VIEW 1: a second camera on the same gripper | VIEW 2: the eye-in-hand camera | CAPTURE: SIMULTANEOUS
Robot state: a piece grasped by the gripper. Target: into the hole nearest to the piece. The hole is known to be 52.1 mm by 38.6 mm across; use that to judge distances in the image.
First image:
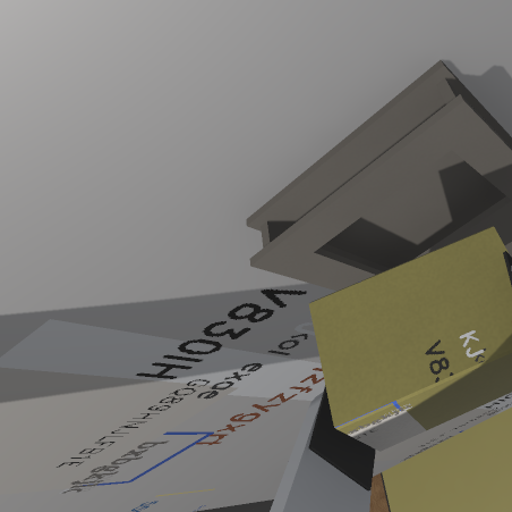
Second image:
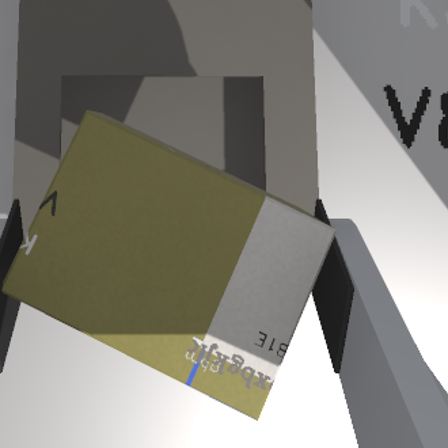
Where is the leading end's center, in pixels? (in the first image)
[415, 291]
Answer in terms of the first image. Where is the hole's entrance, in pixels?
[417, 225]
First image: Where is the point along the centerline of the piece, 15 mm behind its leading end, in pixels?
[436, 346]
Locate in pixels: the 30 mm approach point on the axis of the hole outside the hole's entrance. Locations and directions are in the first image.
[450, 311]
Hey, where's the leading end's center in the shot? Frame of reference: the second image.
[167, 230]
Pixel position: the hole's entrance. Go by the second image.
[163, 151]
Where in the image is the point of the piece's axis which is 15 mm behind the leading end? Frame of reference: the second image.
[168, 245]
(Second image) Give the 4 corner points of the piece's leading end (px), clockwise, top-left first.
[103, 116], [296, 208], [235, 351], [38, 253]
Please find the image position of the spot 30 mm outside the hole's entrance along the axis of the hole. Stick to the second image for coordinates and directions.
[168, 157]
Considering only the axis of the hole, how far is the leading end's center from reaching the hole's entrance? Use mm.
26.9 mm
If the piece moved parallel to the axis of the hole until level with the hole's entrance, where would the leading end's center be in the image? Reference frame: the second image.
[163, 212]
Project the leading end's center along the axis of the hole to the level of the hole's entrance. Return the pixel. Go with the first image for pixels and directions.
[388, 209]
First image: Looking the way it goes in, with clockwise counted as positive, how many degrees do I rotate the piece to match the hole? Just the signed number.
-25
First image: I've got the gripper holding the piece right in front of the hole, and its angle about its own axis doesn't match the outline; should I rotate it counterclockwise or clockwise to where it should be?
Rotate it 25° counterclockwise.
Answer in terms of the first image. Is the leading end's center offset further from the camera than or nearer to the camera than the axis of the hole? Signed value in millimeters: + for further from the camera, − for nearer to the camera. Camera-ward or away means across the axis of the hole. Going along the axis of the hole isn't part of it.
-13.3
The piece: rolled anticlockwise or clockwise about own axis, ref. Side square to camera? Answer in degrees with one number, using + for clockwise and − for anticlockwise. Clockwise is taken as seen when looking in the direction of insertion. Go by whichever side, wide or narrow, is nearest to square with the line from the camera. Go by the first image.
-2
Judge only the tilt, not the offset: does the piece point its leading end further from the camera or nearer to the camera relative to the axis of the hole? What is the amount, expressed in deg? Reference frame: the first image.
1° further
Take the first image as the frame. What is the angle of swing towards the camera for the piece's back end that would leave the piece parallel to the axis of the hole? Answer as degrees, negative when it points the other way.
-1
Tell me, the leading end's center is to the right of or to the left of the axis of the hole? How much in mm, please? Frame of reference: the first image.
6.6 mm left
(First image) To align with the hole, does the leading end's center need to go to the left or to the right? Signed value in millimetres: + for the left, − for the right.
-6.6
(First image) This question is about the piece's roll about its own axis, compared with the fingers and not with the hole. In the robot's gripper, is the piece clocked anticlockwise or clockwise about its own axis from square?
Clockwise
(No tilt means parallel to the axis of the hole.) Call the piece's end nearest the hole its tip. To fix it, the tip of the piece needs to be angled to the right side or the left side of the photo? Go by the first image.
It needs to be angled to the right side.
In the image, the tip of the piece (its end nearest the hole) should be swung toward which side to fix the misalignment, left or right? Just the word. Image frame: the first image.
right
